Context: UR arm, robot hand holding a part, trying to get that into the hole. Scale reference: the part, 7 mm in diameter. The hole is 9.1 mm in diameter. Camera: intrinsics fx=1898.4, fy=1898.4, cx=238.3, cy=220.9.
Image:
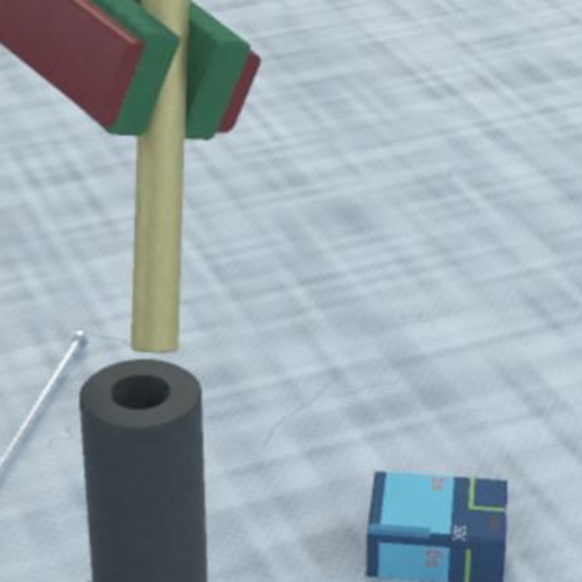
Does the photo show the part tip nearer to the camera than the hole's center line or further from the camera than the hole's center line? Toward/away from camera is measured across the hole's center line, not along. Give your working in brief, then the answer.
Tip at [154, 351], hole at [140, 391]
Gap along the axis ≈ 8.6 mm
Pushed straight in, it lands at [156, 399]
Its miss has a component of 8.4 px nearer to the camera
Scale that way ≈ 3.89 px/mm
Offset = 8.4 / 3.89 = 2.2 mm
Final answer: nearer

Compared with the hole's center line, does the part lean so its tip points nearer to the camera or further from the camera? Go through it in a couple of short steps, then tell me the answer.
If it were straight, the part would be seen about 56° from end-on
It's seen about 85° from end-on
Its upper end leans 85 - 56 = 29° further from the camera, so its tip points nearer to the camera
Final answer: nearer

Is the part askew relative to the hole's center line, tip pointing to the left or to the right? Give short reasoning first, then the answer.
Tip at [154, 351]
50 mm back along its center line: [164, 7]
If it were straight, that would be at [139, 36]
The difference has a component of 28.3 px to the right
At about 7.21 px/mm, that's 28.3 / 7.21 = 3.9 mm
Its upper end leans asin(3.9 / 50) = 4° that way, so its tip points to the left
Final answer: left

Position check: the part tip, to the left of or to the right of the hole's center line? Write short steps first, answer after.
Tip at [154, 351], hole at [140, 391]
Gap along the axis ≈ 8.6 mm
Pushed straight in, it lands at [156, 399]
Its miss has a component of 16.1 px to the right
Scale that way ≈ 6.75 px/mm
Offset = 16.1 / 6.75 = 2.4 mm
Final answer: right

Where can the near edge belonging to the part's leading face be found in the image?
[155, 353]

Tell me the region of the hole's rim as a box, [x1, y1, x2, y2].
[109, 374, 170, 409]

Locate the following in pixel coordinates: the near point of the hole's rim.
[141, 409]

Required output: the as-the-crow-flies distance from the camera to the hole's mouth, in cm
28.4 cm

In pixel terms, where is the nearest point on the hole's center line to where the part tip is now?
[137, 343]

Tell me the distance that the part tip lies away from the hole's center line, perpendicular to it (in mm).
3.2

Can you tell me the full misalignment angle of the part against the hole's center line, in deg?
29
